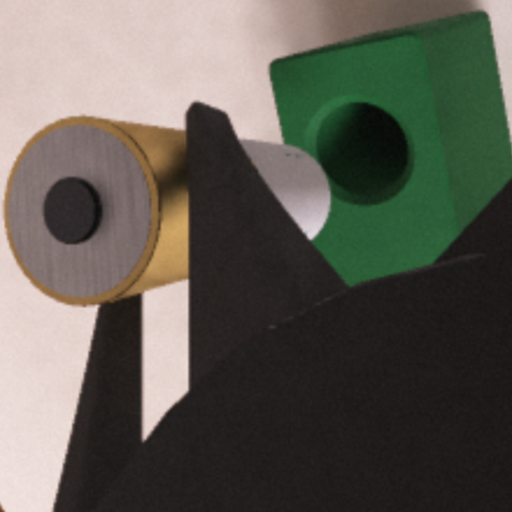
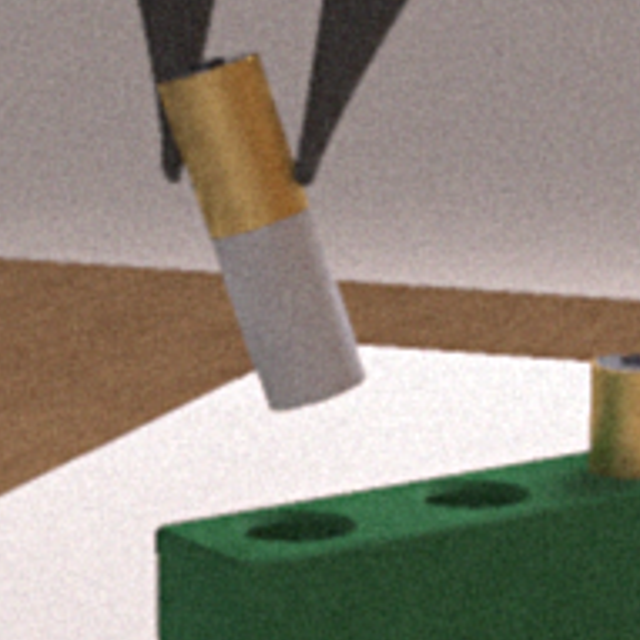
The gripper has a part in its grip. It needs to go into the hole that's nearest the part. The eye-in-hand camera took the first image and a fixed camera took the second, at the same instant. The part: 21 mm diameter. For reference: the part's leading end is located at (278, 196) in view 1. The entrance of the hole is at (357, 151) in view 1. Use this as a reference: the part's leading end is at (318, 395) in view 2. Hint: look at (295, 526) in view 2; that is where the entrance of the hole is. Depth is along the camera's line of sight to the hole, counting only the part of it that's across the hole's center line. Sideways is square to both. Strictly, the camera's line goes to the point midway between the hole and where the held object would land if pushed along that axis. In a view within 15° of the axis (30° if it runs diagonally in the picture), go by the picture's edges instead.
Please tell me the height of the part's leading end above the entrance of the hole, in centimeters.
2.85 cm
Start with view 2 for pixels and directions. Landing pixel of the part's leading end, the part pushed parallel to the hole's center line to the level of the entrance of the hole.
(319, 530)
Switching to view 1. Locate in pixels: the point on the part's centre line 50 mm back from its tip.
(160, 204)
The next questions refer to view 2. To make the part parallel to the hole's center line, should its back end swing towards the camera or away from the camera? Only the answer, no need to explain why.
towards
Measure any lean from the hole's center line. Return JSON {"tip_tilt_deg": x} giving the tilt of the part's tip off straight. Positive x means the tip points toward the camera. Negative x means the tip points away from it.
{"tip_tilt_deg": 2}
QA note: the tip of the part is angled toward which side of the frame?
Right
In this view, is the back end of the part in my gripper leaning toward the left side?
Yes
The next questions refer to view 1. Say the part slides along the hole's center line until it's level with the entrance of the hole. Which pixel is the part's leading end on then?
(335, 162)
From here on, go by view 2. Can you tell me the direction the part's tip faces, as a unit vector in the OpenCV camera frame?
[0.30, 0.93, 0.18]
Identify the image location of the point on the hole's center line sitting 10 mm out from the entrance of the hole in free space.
(295, 479)
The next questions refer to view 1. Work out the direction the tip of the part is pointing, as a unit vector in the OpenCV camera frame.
[0.46, 0.05, 0.88]
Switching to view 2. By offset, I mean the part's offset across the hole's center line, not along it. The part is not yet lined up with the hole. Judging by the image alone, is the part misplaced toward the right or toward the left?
Toward the right
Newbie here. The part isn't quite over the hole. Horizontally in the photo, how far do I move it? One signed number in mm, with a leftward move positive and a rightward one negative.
+4.9 mm
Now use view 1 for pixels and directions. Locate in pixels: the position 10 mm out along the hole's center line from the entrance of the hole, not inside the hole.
(339, 161)
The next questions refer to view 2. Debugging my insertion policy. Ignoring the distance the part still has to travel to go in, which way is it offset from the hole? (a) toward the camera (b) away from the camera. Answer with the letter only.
a
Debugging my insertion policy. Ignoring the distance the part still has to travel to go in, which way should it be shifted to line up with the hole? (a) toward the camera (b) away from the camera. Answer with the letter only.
b
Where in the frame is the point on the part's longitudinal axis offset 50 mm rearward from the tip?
(239, 162)
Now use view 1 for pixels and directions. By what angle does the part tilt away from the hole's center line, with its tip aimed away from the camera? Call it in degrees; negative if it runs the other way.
16
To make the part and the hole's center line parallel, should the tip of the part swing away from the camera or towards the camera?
towards
